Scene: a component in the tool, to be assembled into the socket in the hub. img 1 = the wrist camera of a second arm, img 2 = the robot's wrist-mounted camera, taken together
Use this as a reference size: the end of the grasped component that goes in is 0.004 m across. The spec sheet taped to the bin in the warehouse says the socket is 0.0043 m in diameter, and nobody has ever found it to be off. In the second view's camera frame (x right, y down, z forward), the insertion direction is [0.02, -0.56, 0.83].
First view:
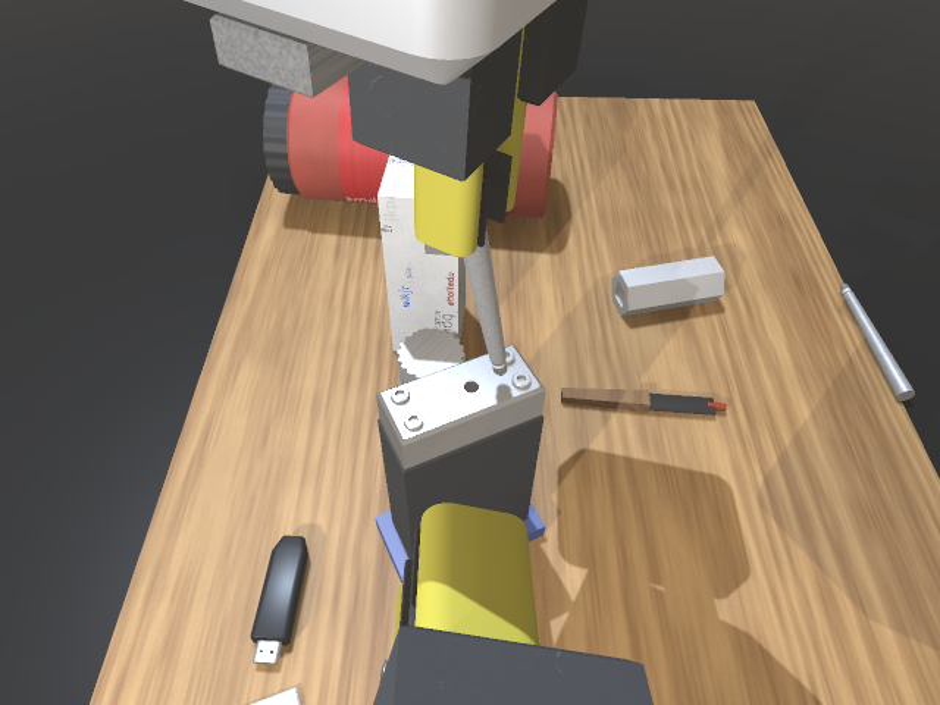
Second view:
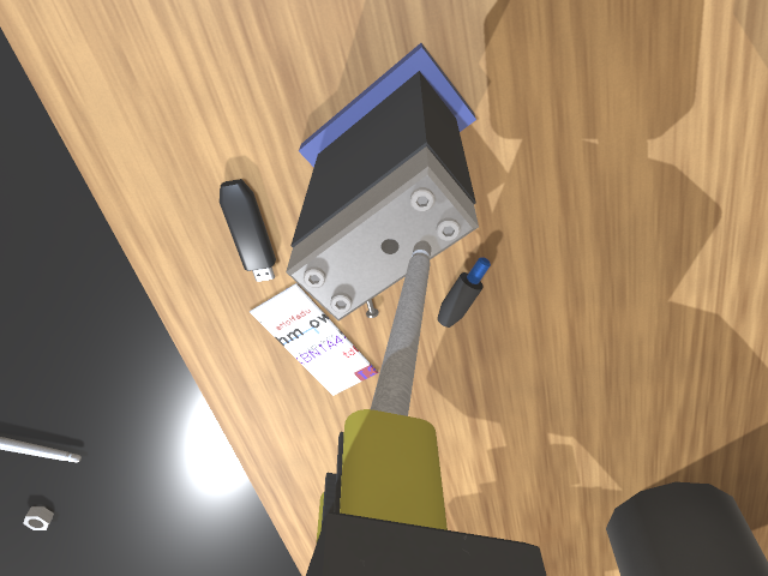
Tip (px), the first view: (500, 371)
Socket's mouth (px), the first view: (471, 386)
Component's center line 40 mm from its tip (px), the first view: (480, 274)
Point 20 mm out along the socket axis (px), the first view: (472, 339)
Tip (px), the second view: (423, 245)
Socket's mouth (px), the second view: (390, 246)
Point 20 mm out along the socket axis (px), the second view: (388, 294)
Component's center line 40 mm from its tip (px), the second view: (396, 377)
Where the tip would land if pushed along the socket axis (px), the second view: (422, 234)
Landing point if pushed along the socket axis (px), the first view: (500, 383)

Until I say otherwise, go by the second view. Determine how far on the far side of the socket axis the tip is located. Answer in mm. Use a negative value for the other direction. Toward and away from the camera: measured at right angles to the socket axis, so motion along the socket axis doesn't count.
-3.1

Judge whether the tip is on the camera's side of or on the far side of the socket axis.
Camera's side

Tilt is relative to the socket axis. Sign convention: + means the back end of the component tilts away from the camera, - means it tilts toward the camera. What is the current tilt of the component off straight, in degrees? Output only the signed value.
+6

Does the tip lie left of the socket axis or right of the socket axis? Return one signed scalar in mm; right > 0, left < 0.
7.8

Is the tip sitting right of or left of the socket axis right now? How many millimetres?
Right, 7.8 mm

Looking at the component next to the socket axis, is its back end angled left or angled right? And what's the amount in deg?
Left, 9°
